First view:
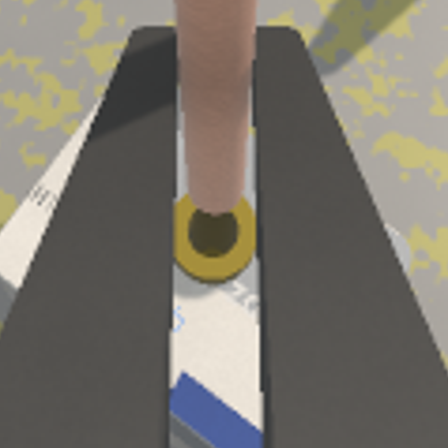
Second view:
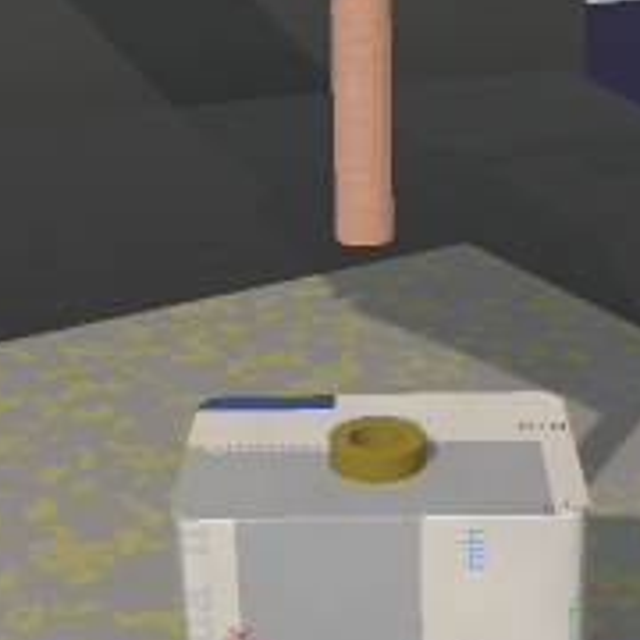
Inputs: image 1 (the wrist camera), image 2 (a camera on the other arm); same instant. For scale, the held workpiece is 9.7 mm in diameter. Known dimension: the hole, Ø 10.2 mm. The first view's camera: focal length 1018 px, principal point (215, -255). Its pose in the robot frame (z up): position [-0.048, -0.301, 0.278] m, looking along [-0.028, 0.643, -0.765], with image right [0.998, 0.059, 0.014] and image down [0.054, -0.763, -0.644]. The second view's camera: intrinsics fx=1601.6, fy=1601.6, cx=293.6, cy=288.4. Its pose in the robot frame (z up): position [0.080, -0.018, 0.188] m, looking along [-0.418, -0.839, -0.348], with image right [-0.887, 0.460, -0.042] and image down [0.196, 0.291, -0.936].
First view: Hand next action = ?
Shift the held workpiece 2.3 mm toward the top of the picture. Then slide it straight in.
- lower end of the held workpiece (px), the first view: (215, 184)
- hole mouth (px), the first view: (213, 229)
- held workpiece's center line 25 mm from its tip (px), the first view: (215, 132)
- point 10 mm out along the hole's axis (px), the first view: (213, 215)
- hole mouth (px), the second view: (377, 436)
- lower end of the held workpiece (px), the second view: (364, 237)
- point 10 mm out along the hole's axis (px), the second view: (375, 385)
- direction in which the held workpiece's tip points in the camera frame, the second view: [0.03, 0.94, 0.34]
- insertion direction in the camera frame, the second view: [0.04, 0.94, 0.35]
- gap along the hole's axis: 37.3 mm
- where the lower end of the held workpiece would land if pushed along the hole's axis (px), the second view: (370, 432)
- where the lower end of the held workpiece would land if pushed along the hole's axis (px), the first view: (213, 242)
